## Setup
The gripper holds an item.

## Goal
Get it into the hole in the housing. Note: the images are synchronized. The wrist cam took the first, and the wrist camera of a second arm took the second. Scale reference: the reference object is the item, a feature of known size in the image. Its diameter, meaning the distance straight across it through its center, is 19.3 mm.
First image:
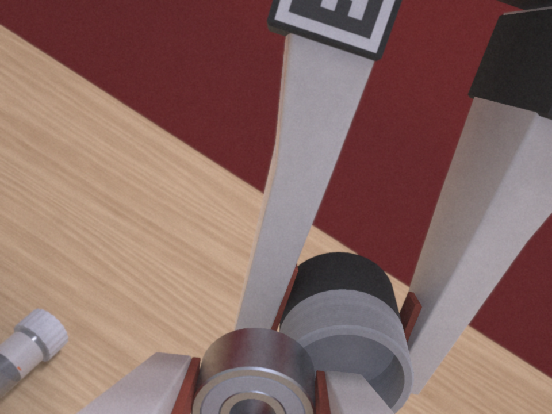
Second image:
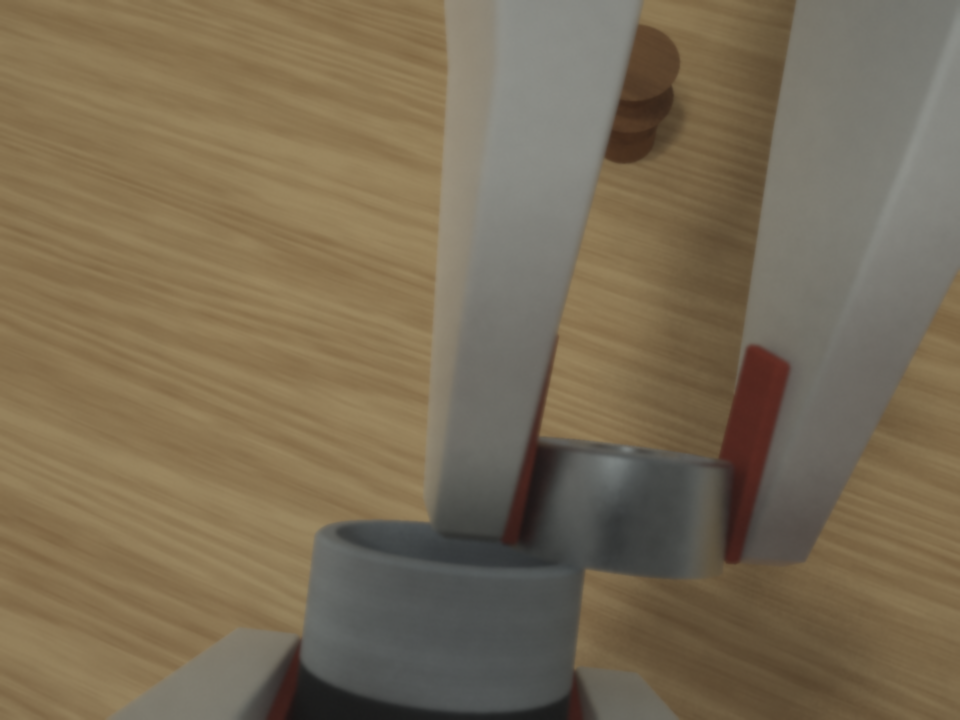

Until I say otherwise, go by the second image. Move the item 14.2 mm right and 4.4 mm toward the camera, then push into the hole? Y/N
No. That move goes the wrong way. Move the item 14.2 mm left and 4.4 mm toward the camera. Then guide it straight in.
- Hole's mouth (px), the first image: (344, 382)
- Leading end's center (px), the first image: (257, 373)
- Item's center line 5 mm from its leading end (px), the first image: (255, 395)
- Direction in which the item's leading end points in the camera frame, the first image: [0.05, -0.43, 0.90]
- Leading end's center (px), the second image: (612, 554)
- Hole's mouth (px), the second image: (451, 543)
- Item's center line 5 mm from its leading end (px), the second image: (618, 498)
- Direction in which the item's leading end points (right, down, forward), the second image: [-0.12, 0.99, -0.03]
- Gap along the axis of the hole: 0.1 mm
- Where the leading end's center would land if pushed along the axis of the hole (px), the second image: (612, 556)
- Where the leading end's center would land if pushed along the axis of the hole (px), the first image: (257, 373)
